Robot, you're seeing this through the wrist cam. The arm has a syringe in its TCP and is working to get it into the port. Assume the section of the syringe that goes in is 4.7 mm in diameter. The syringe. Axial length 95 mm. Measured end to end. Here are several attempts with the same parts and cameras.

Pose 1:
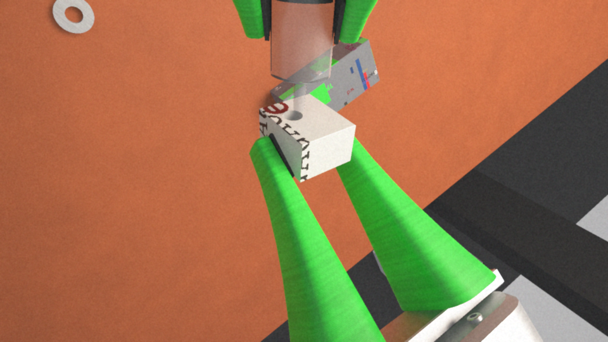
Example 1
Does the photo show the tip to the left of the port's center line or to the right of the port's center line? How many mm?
right, 2.1 mm
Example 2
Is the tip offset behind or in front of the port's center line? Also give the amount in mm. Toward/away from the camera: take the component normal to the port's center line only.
behind, 0.5 mm

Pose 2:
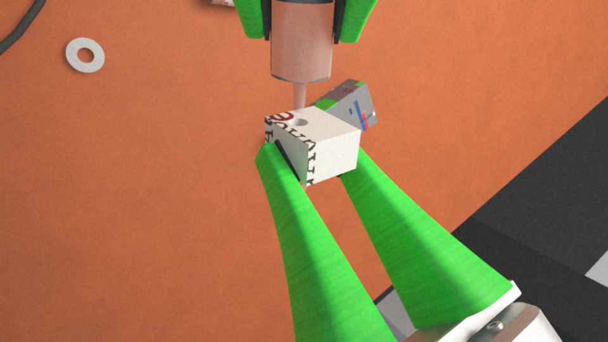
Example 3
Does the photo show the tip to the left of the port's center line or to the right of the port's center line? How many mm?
0.0 mm
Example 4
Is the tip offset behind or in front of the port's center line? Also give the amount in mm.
0.0 mm

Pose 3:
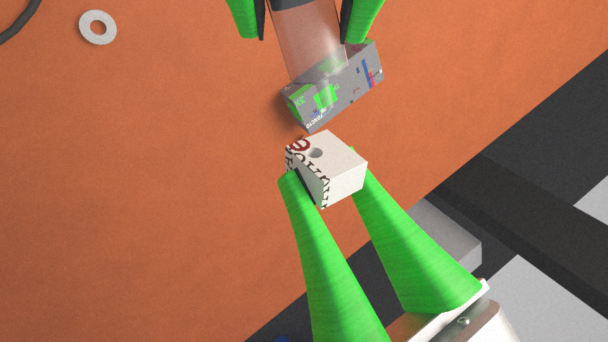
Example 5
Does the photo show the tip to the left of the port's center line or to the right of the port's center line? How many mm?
right, 3.8 mm
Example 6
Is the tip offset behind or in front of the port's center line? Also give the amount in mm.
in front, 8.3 mm

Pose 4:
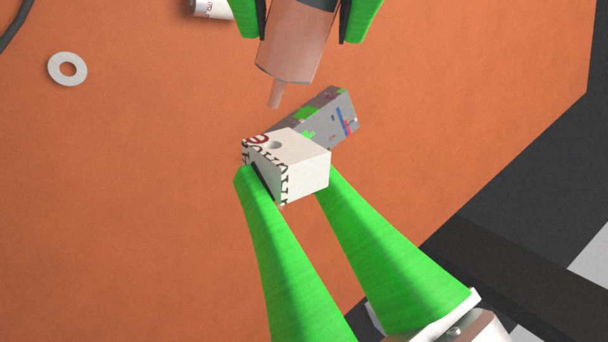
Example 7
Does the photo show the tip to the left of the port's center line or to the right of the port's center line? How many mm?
left, 0.2 mm
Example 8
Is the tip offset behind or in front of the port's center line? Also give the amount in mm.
in front, 3.9 mm

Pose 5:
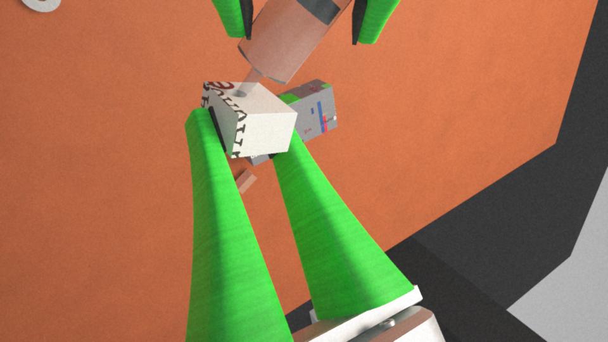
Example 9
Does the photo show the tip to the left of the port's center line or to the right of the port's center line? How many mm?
right, 1.7 mm
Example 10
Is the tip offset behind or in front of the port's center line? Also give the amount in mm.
in front, 2.3 mm

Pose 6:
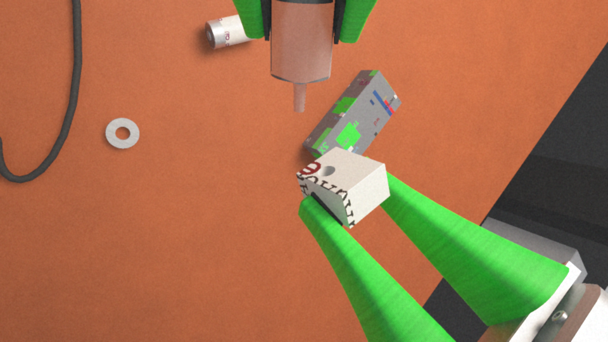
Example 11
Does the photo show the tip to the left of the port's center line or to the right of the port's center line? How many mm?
left, 3.9 mm
